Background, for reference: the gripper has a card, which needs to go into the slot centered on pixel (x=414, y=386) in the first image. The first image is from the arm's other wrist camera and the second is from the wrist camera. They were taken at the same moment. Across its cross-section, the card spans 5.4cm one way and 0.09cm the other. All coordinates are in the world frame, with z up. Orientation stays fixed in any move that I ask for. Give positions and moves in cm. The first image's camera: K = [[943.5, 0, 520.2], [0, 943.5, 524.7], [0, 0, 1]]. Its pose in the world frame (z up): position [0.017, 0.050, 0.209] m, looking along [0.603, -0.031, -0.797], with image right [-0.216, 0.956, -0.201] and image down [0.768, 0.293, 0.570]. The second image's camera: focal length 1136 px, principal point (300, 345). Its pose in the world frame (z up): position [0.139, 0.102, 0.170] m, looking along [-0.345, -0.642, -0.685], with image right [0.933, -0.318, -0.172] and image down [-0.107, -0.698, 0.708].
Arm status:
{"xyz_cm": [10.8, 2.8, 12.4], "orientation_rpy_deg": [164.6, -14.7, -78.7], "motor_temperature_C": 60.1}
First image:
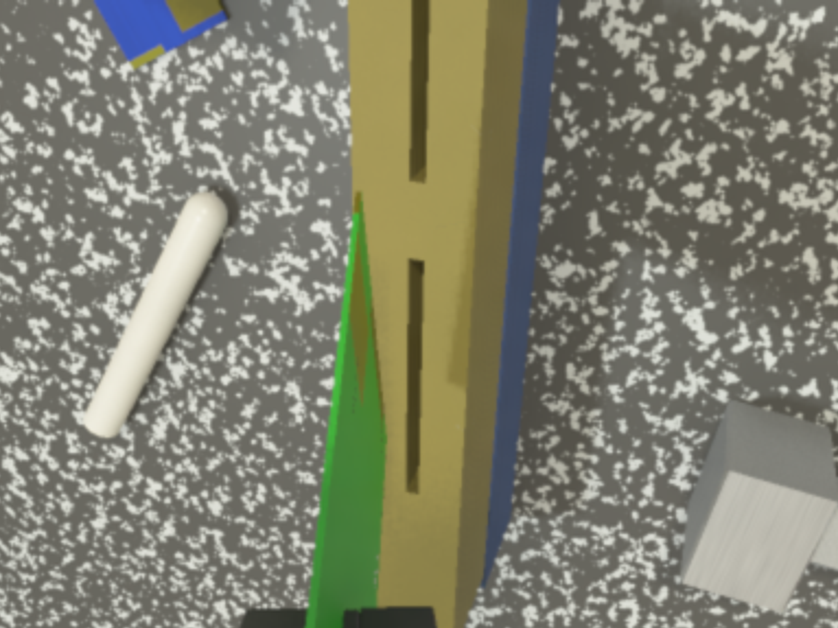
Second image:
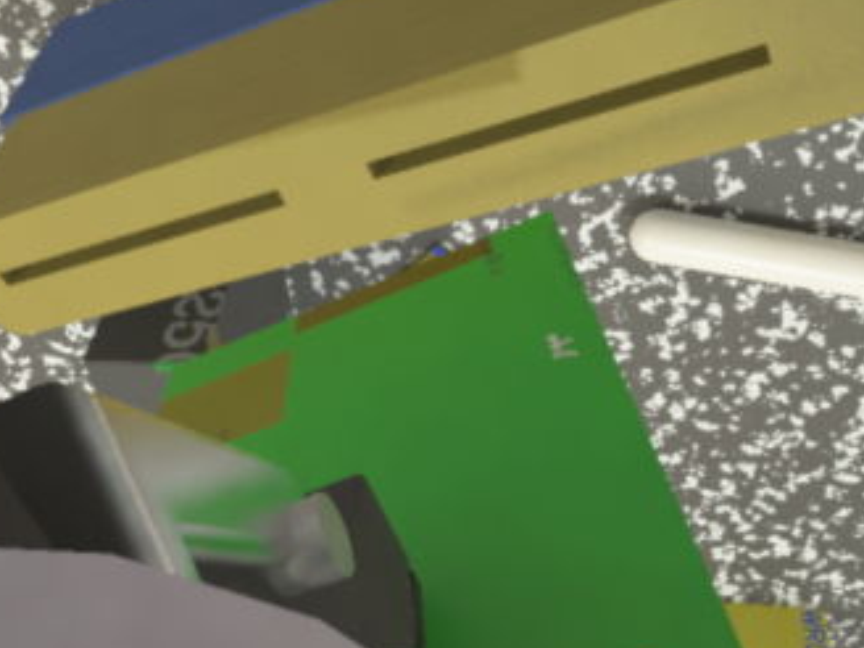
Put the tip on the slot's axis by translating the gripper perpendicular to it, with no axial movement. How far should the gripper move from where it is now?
[2.6, 0.3, 0.0]
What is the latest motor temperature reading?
60.1 C
